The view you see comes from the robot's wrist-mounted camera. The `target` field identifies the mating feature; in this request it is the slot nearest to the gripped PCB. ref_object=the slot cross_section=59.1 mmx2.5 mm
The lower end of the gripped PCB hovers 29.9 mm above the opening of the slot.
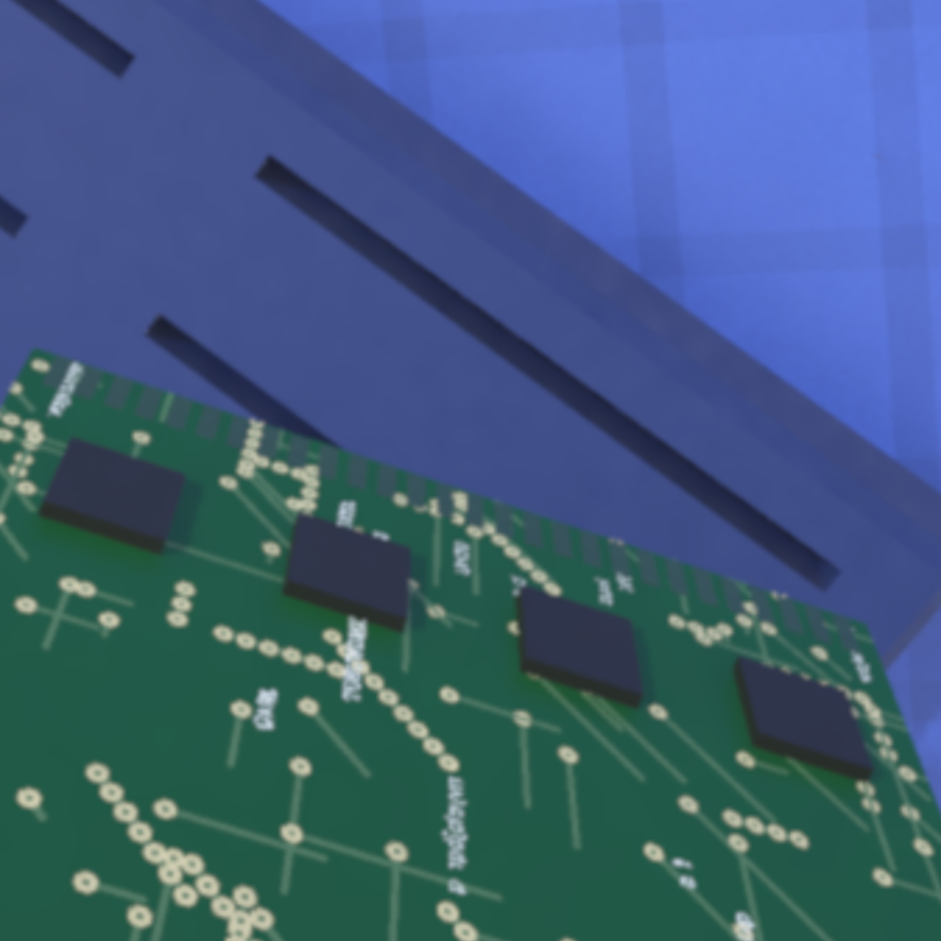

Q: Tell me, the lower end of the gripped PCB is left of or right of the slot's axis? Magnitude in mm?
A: 3.8 mm left
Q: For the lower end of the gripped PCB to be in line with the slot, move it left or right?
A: right
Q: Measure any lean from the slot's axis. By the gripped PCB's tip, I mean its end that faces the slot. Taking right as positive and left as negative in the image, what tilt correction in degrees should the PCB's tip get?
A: 10°
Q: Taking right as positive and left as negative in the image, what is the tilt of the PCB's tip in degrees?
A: -10°
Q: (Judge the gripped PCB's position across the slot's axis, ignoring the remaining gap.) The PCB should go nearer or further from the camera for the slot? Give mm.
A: Further, 2.2 mm.
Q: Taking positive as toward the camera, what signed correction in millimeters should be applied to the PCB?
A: -2.2 mm
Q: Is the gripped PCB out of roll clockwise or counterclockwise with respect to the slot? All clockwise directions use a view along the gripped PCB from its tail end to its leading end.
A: counterclockwise
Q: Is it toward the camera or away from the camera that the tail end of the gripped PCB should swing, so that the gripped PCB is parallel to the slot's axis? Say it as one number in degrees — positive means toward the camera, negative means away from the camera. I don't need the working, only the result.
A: 3
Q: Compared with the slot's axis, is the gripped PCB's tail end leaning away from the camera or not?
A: yes
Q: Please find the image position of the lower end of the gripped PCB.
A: [454, 496]
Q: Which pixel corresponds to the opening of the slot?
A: [544, 371]
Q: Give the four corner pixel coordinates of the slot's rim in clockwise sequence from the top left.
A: [269, 154], [842, 570], [823, 592], [253, 177]
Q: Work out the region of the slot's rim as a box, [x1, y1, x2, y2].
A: [253, 154, 842, 592]
